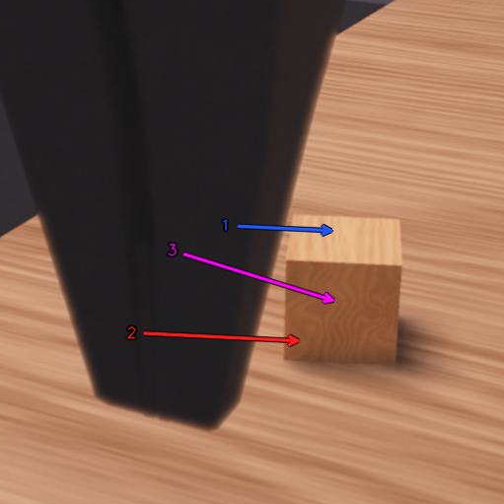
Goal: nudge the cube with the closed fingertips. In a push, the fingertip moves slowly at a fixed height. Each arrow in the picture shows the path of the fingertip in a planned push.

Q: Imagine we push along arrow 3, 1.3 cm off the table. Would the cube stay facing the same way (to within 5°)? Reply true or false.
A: false
